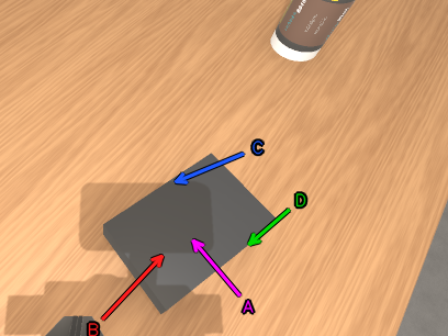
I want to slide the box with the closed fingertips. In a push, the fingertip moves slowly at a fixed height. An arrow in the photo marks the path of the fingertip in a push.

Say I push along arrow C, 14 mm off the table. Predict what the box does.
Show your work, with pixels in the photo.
The push goes from (242, 154) to (176, 181).
In the photo, it goes mostly left.
The center of mass is at (187, 227).
The push's line passes above the center of mass.
Pushing left, above the center of mass, turns it counterclockwise.
Answer: It slides, and turns counterclockwise by about 25° (seen from above).
